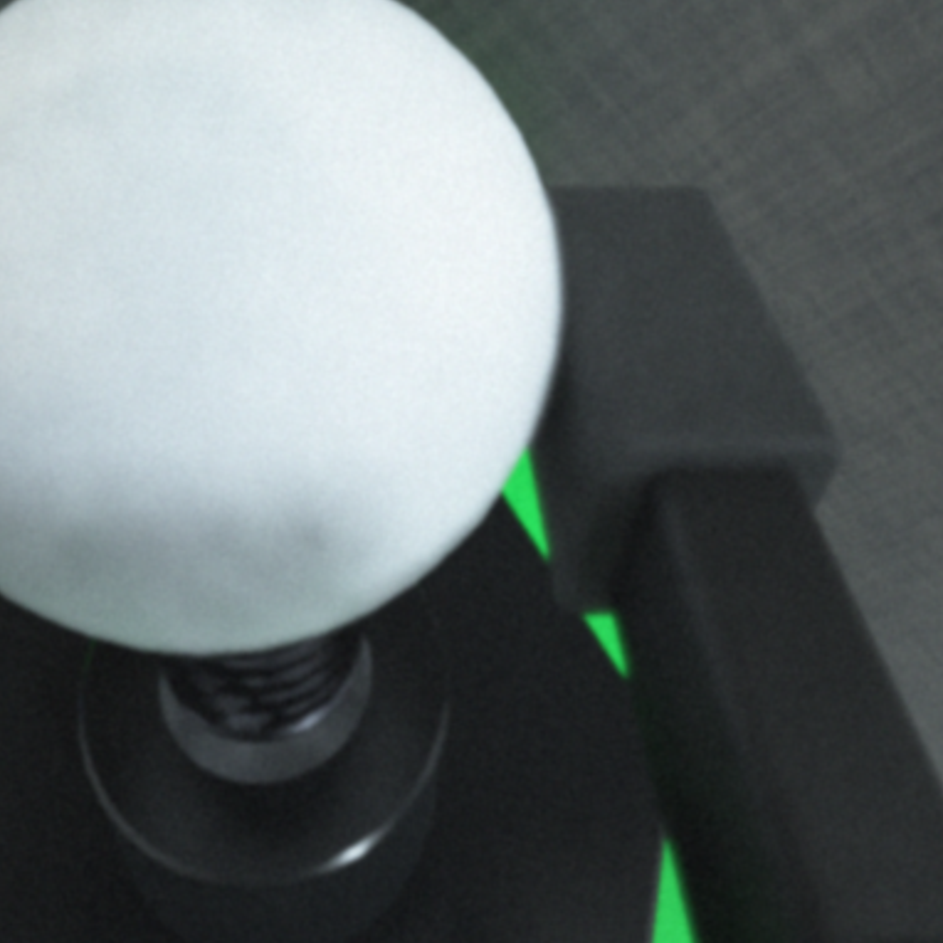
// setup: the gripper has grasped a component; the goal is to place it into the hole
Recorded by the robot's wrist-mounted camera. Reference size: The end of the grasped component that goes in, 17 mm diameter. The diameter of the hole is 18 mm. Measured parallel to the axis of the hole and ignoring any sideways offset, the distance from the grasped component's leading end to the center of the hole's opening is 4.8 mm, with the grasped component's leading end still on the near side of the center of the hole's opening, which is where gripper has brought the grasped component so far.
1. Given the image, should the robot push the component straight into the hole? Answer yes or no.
Yes. It's lined up and straight, so push it straight in.
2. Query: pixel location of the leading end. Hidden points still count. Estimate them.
x=263, y=641
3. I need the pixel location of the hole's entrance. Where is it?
x=265, y=668
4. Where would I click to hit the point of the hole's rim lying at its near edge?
x=278, y=780
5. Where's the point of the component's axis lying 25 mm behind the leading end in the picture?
x=240, y=446
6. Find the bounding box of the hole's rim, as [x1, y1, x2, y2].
[159, 573, 370, 781]
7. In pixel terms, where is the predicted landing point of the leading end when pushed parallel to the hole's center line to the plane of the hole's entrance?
x=266, y=669
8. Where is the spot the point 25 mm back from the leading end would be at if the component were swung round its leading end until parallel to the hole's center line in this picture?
x=242, y=447
